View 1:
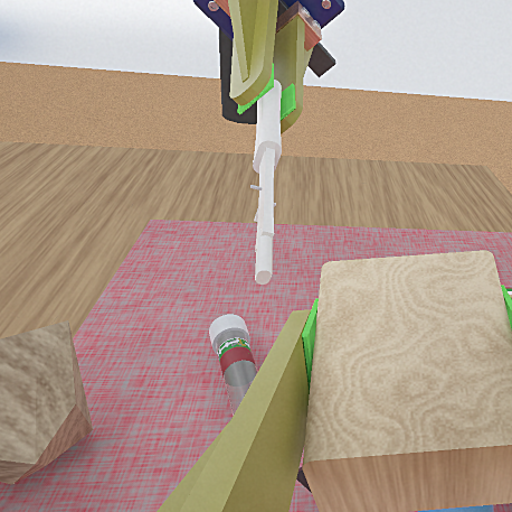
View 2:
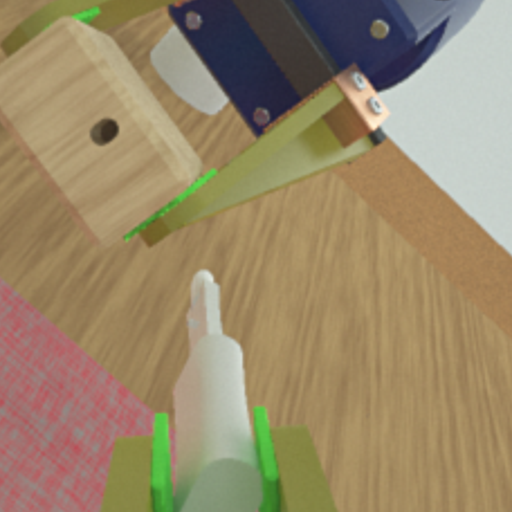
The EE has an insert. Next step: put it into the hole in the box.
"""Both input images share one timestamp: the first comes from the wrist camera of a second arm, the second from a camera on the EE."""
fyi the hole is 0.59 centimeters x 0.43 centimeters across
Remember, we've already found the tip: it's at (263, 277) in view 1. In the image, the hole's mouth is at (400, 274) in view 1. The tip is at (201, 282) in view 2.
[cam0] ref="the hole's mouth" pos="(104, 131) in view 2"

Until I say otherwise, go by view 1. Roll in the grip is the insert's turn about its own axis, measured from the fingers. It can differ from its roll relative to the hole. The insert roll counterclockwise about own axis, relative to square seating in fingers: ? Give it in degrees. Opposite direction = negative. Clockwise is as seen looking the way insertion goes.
-29.2

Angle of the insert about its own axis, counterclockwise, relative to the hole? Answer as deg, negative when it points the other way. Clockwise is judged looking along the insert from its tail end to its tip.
28.1

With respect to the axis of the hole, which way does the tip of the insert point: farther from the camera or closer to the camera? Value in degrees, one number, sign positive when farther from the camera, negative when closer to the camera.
-1.1

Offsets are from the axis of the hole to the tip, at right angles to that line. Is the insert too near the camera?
No

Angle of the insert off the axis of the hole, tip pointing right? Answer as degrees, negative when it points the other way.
6.9
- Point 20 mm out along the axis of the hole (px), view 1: (397, 220)
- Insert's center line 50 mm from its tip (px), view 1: (267, 164)
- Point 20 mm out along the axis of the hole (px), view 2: (87, 133)
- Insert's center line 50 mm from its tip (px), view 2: (207, 368)
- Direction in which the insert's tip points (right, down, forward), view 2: [-0.03, -0.28, 0.96]
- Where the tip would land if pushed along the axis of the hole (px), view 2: (202, 279)
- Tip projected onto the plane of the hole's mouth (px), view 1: (260, 289)

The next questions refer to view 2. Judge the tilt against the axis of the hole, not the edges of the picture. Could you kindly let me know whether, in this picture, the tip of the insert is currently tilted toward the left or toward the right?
The tip is tilted toward the left.
